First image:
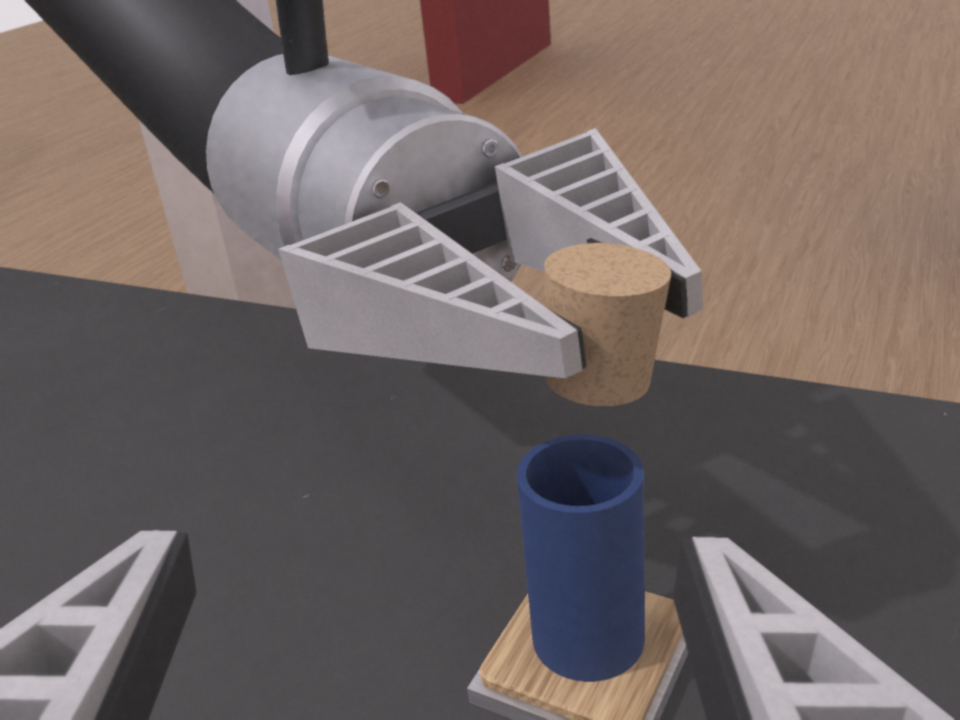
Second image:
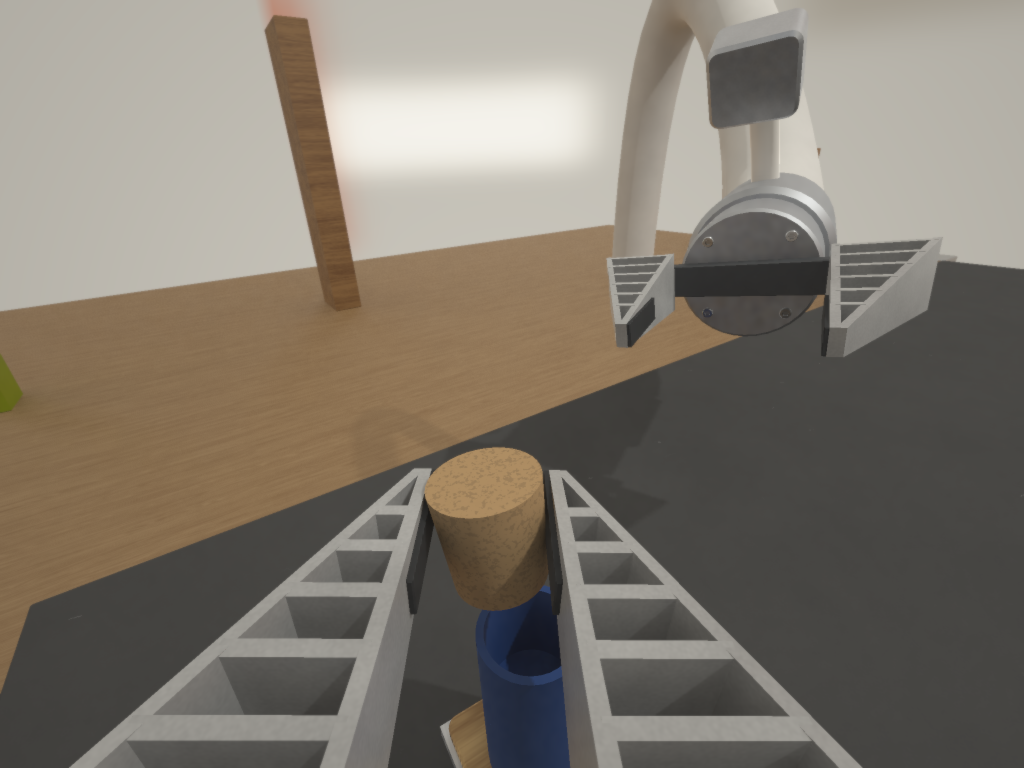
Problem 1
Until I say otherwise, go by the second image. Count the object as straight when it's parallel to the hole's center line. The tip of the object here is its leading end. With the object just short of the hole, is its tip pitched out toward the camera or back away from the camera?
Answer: Out toward the camera
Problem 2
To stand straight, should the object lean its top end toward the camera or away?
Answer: toward
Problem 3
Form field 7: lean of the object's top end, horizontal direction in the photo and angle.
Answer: Left, 6°
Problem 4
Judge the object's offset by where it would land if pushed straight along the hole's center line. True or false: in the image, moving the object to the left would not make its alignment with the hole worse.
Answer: False
